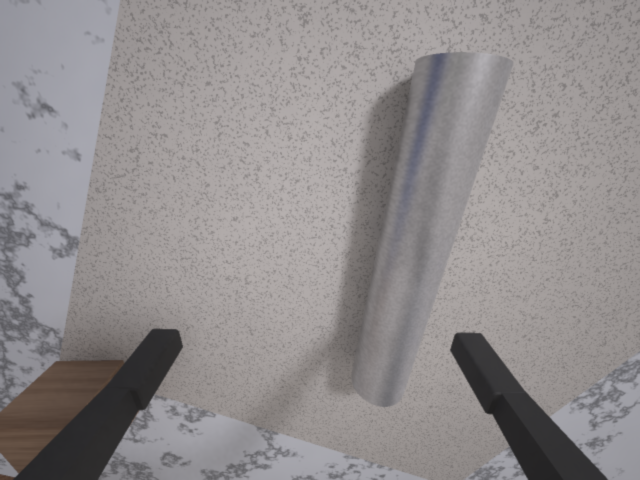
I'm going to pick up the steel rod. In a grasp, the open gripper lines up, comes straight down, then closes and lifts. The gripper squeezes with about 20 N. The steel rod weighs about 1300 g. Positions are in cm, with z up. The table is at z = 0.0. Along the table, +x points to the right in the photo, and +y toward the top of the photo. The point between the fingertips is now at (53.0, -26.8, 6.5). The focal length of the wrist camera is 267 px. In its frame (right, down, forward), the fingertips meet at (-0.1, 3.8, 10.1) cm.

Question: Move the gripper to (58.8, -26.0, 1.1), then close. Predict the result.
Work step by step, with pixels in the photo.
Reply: Open fingertips: (329, 255) and (514, 258)
Their height above the table: 1.1 cm
Way in: clear.
The fingers overlap it by 2.4 cm from their tips.
Width at the pads: 3.5 cm
Once gripped, the pads press on it about 5° from head-on.
Weight: about 1300 g
Center of mass: (408, 263), 0.1 cm horizontally from the middle of where it's gripped
The pads can hold that.
Answer: It's held firmly, and lifts cleanly.

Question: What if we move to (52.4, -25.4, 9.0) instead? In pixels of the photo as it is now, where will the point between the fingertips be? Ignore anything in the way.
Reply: (291, 372)

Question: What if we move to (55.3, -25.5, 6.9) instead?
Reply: (382, 321)
